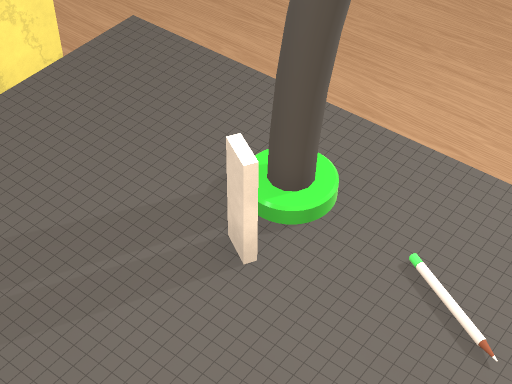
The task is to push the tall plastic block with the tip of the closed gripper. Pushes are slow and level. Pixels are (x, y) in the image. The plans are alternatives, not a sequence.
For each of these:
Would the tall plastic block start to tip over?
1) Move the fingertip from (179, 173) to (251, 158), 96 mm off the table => Yes
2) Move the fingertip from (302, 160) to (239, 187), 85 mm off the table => Yes
